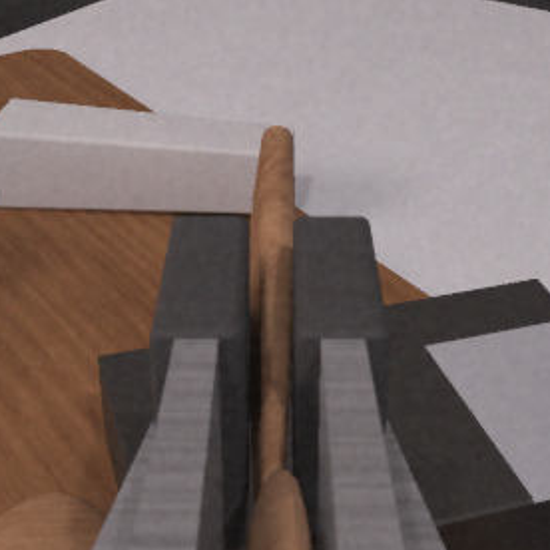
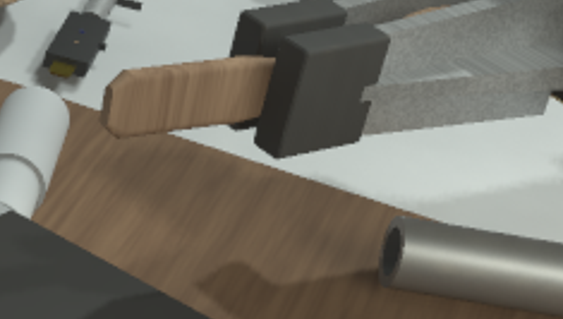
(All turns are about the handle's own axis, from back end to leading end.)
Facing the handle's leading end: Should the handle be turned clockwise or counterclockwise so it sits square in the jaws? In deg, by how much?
8 deg clockwise
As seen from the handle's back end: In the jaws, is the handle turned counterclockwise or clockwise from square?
Clockwise
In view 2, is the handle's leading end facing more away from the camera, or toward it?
Toward
